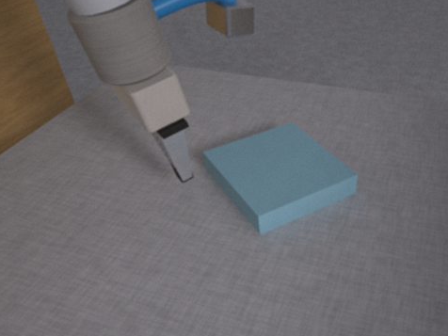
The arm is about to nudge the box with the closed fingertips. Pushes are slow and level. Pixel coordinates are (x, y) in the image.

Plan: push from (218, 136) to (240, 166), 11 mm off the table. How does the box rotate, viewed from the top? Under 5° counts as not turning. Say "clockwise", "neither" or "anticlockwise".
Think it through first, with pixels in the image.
In the image, it goes mostly down.
The center of mass is at (277, 172).
The push's line passes left of the center of mass.
Pushing down, left of the center of mass, turns it counterclockwise.
Answer: anticlockwise
